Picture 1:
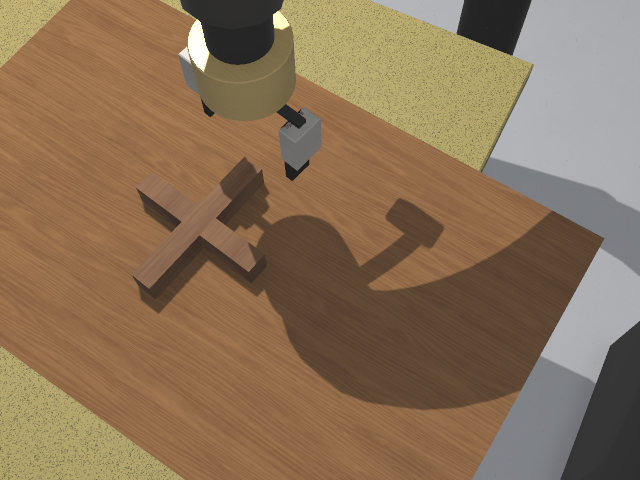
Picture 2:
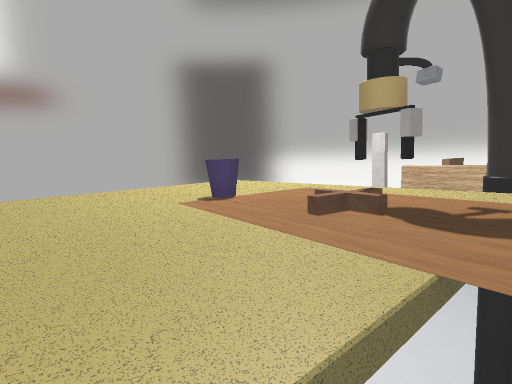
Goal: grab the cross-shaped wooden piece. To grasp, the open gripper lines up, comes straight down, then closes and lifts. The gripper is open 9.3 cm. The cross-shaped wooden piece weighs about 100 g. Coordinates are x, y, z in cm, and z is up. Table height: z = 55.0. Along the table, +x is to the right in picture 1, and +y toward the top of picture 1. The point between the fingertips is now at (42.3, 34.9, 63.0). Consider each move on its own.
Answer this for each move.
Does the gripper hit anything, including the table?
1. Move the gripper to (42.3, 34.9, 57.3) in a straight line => No.
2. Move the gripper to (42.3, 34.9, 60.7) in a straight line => No.
